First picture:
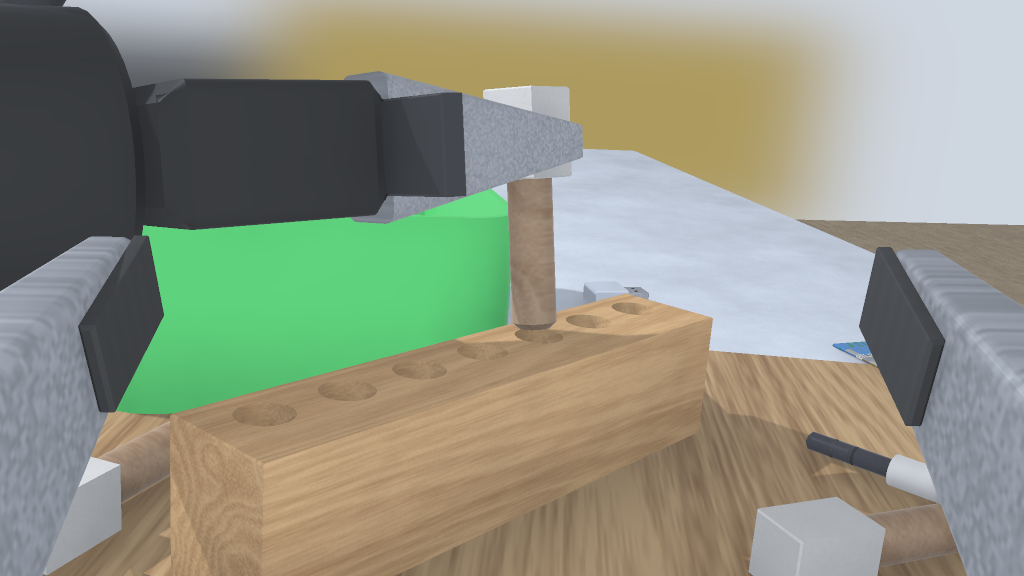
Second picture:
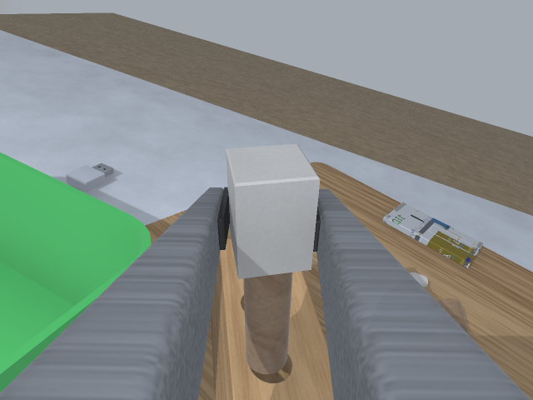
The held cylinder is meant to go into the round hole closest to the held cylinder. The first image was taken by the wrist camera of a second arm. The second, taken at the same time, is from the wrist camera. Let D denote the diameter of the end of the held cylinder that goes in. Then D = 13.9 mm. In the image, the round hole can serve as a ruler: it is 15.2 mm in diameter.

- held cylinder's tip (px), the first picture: x=534, y=327
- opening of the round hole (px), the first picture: x=538, y=335
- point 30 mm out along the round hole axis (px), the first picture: x=546, y=242
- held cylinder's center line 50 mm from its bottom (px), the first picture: x=528, y=167
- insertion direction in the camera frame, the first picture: [-0.07, 0.97, 0.25]
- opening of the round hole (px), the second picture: x=270, y=362
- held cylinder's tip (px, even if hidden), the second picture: x=266, y=358
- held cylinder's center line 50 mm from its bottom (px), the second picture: x=268, y=242
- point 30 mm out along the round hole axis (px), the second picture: x=289, y=301
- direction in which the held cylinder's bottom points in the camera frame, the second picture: [-0.01, 0.85, 0.53]
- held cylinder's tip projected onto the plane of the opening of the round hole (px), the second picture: x=265, y=362
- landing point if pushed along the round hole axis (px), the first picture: x=534, y=334
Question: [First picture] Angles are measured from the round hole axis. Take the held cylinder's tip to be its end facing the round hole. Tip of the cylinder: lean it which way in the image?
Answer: Left
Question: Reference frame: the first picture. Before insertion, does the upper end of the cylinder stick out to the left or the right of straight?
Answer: left
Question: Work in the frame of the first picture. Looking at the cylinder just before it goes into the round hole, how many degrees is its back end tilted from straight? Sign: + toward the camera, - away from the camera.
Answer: -7.3°
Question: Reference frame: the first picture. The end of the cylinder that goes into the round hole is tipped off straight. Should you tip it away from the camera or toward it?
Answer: away
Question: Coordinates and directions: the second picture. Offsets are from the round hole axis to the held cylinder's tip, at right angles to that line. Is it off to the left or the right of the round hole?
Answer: left
